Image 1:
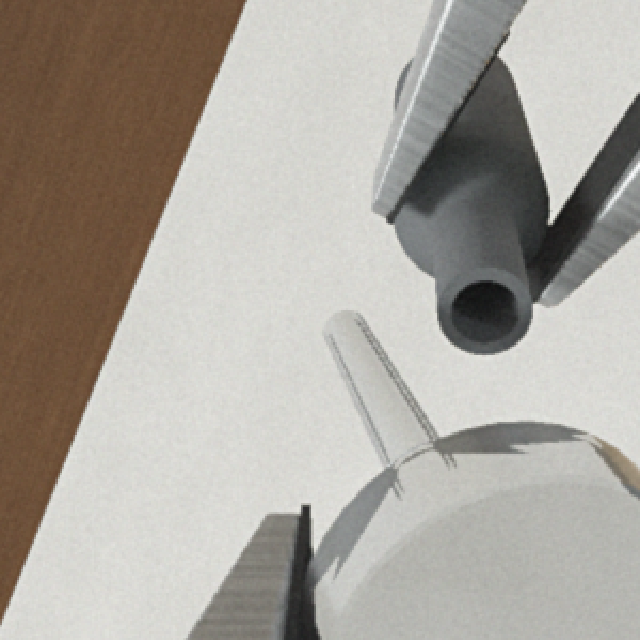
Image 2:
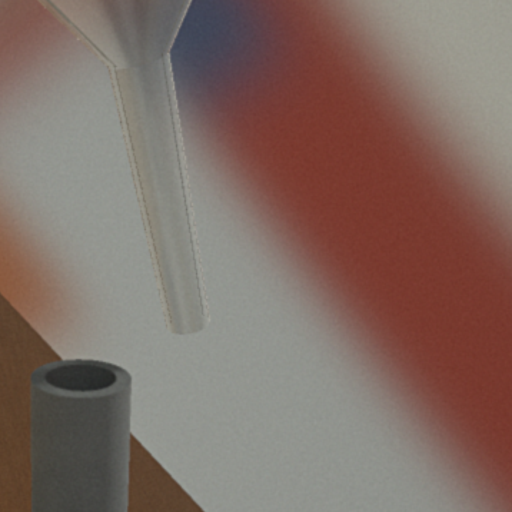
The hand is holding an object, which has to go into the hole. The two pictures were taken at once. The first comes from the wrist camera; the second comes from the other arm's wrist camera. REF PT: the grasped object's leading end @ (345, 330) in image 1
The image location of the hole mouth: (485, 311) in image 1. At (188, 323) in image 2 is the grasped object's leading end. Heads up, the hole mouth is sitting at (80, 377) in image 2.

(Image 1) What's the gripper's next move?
Tilt the object's rear end 16 degrees to the left, pivoting on its leading end. Shift the object 20 mm to the right. Then slide it straight in.
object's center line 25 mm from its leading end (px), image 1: (390, 413)
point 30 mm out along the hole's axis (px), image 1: (499, 411)
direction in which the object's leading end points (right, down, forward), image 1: [-0.26, -0.33, 0.91]
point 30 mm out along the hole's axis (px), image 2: (83, 162)
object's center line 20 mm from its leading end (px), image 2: (164, 200)
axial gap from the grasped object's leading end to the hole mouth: 4 mm
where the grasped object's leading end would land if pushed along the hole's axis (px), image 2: (186, 347)
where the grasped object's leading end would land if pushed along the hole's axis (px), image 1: (346, 319)

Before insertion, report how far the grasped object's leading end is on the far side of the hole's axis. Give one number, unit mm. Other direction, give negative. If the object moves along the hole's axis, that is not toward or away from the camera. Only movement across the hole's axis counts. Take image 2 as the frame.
+14

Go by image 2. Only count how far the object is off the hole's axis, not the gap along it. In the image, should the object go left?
Yes
